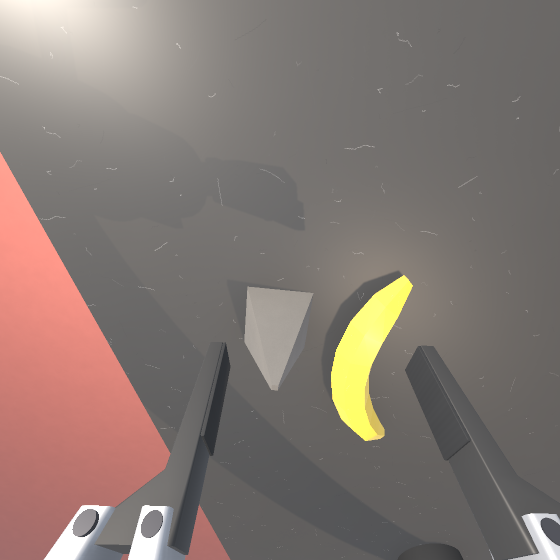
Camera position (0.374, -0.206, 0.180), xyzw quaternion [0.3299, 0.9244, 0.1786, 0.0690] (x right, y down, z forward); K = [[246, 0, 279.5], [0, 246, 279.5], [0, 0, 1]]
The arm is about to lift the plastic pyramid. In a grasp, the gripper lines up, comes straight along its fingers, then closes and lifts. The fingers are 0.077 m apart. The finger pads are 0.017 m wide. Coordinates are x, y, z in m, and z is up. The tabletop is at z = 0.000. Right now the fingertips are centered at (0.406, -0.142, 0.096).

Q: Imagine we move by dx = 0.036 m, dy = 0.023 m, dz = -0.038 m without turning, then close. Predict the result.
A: It's held firmly, and lifts cleanly.

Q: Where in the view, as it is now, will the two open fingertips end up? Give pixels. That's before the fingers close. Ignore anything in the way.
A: (224, 366) and (347, 369)

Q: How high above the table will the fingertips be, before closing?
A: 0.057 m

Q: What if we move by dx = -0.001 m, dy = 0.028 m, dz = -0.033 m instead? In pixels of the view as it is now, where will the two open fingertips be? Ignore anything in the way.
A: (274, 347) and (408, 349)

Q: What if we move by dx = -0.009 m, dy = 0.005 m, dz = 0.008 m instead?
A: (249, 365) and (447, 369)

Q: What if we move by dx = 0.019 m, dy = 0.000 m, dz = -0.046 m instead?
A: (221, 321) and (346, 323)

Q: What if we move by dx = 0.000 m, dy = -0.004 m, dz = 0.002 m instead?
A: (220, 352) and (408, 356)

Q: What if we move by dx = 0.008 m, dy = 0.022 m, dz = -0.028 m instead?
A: (256, 354) and (393, 356)

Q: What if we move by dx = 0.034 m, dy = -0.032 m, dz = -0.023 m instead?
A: (145, 319) and (297, 322)
